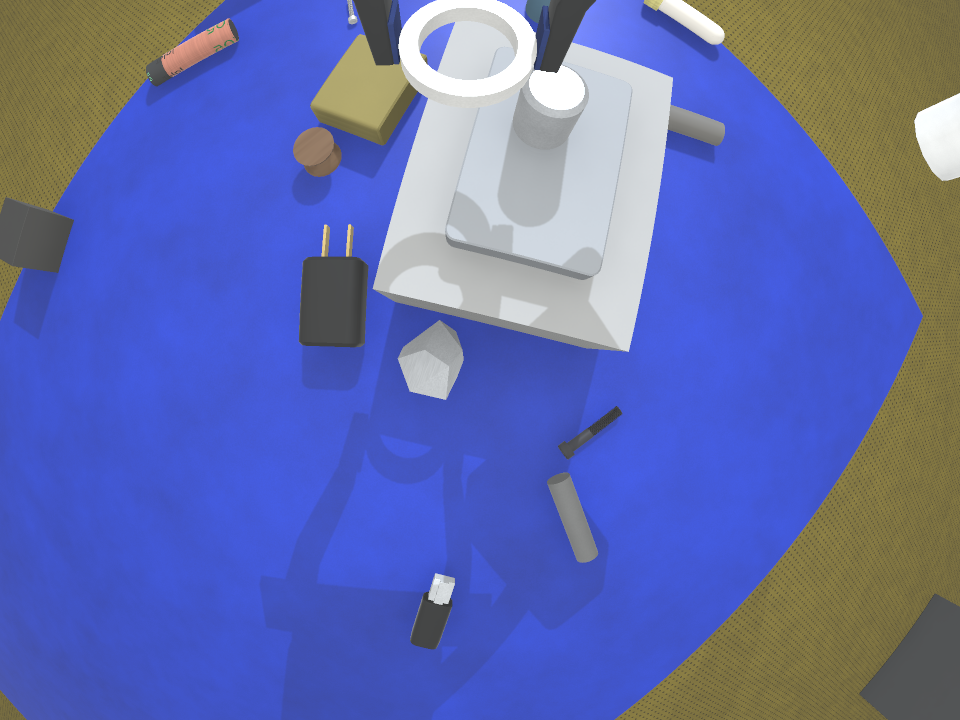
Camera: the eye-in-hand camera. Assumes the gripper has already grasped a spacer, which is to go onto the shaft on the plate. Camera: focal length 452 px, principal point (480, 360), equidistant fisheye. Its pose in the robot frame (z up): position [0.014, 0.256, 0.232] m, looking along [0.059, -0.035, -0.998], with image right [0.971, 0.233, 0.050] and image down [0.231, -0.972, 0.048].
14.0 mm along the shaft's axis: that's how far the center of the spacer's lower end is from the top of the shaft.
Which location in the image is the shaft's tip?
(557, 86)
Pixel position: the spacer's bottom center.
(467, 54)
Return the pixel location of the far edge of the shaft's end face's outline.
(561, 65)
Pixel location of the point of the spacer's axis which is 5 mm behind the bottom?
(468, 44)
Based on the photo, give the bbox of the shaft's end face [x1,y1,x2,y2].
[529, 64, 584, 109]
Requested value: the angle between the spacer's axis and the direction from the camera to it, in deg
37 degrees
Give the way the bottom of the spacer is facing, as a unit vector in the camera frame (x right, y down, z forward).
[-0.07, -0.04, 1.00]
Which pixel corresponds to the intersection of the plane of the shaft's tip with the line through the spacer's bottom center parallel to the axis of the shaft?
(466, 79)
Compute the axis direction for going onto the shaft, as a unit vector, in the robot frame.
[0.00, 0.00, -1.00]
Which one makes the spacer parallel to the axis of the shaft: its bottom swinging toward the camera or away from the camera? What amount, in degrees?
away, 1 degree
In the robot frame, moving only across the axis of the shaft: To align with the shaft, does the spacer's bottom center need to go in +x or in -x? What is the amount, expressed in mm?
+x, 28.2 mm
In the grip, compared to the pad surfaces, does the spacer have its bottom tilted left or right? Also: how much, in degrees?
left, 1 degree
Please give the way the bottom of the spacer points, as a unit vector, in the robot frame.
[-0.02, -0.01, -1.00]
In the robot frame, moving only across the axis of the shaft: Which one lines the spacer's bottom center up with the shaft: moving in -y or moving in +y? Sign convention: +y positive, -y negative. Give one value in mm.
5.9
